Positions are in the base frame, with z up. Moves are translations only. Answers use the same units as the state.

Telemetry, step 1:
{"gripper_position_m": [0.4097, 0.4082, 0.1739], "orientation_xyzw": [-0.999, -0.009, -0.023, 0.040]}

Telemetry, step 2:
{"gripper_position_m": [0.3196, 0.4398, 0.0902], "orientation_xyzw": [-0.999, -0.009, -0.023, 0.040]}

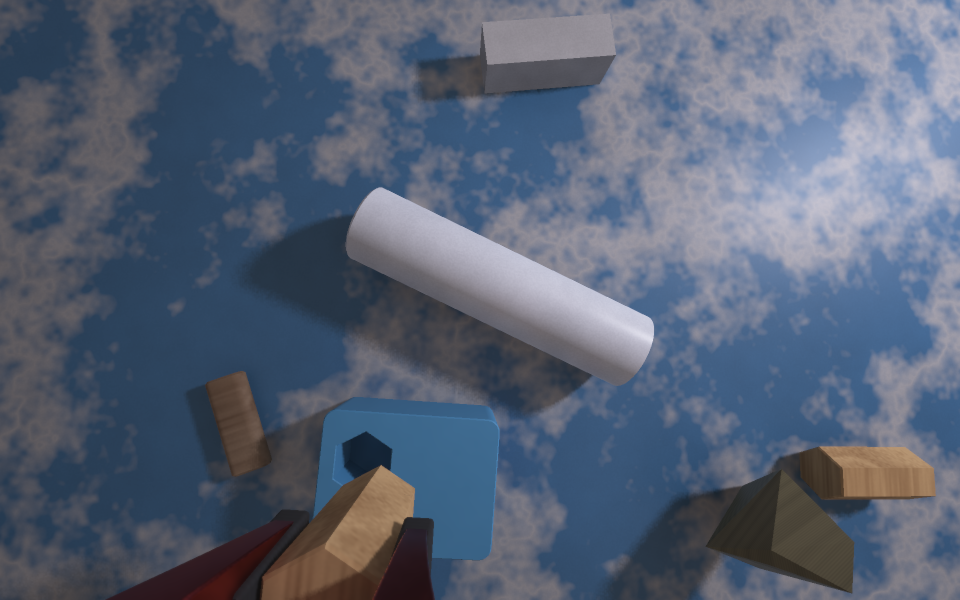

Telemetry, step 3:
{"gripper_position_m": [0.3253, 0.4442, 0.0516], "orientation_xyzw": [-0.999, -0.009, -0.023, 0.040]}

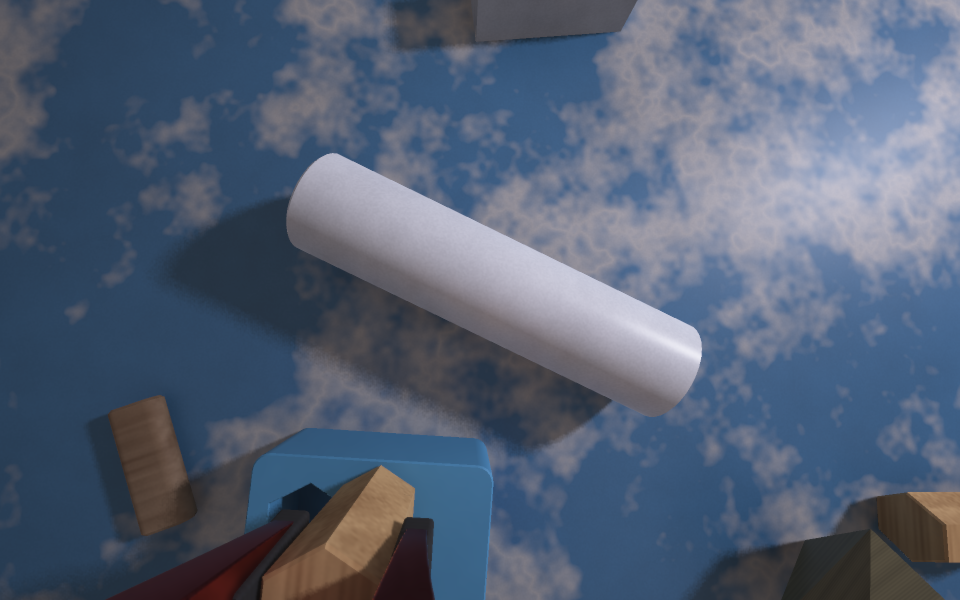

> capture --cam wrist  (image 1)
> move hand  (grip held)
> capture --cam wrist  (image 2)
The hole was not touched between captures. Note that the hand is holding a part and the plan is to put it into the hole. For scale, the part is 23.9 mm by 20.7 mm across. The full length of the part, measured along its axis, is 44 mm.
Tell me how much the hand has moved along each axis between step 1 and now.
[-0.0844, 0.0360, -0.1223]

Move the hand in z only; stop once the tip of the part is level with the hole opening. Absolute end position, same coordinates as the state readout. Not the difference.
[0.3253, 0.4442, 0.0509]

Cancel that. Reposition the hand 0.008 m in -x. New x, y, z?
[0.3173, 0.4442, 0.0516]
